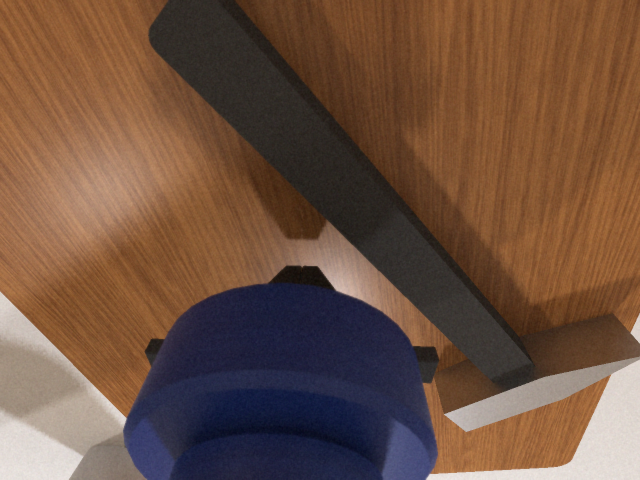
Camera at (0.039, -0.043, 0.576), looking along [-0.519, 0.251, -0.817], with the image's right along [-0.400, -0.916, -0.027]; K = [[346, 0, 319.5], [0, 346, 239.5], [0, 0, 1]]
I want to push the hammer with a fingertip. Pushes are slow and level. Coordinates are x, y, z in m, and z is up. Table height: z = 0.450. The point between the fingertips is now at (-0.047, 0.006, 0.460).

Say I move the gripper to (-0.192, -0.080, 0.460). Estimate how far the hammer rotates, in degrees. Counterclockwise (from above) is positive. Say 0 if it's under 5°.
38

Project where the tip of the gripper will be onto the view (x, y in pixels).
(536, 401)

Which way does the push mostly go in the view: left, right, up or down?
right
